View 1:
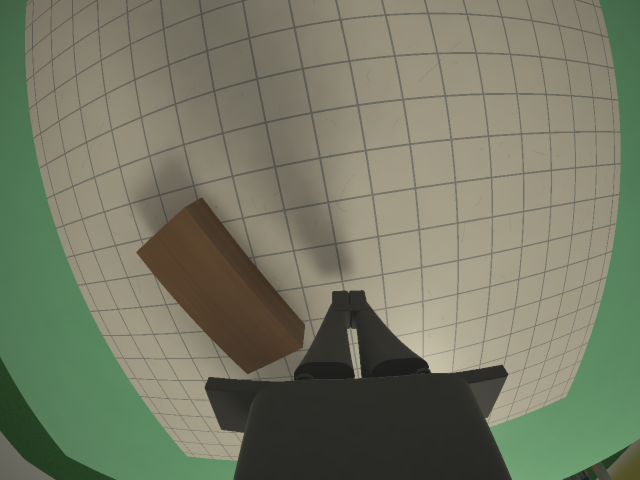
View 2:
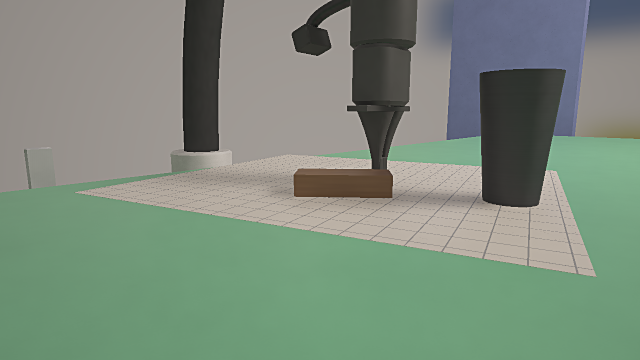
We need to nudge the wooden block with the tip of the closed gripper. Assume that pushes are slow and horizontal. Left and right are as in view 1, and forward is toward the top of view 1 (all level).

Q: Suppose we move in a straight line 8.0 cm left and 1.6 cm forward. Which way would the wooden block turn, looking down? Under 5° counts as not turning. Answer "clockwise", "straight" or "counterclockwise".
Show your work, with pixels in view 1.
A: The push goes from [348, 299] to [195, 269].
In view 1, it goes mostly left.
The center of mass is at [223, 292].
The push's line passes above the center of mass.
Pushing left, above the center of mass, turns it counterclockwise.
Answer: counterclockwise

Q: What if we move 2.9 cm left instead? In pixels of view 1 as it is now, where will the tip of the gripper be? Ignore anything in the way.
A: [291, 298]

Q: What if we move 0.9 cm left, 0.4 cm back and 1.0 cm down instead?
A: [330, 295]

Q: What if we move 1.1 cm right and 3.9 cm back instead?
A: [364, 355]
